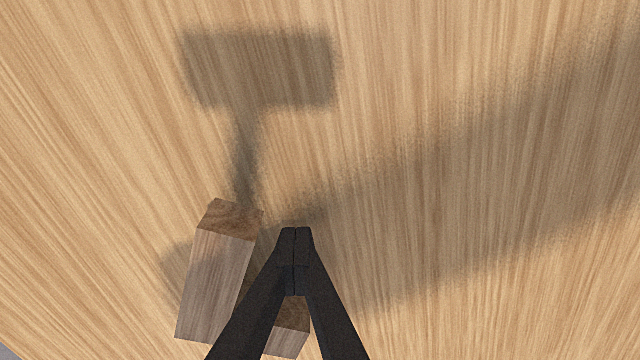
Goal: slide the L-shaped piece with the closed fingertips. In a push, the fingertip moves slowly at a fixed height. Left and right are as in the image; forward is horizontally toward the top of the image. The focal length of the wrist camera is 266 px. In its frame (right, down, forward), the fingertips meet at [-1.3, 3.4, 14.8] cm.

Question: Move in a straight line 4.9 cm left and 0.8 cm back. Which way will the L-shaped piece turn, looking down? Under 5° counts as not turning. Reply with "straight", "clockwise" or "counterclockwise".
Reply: counterclockwise

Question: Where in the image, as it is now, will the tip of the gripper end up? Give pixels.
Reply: [210, 254]

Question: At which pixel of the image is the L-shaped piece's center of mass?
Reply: [237, 292]

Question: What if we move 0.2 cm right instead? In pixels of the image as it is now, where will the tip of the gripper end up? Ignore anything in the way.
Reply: [300, 240]

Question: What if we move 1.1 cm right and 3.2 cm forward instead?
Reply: [316, 189]

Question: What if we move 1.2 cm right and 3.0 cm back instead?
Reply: [319, 279]

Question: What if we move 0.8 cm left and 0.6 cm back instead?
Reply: [282, 248]

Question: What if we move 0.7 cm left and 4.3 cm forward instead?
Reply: [278, 169]
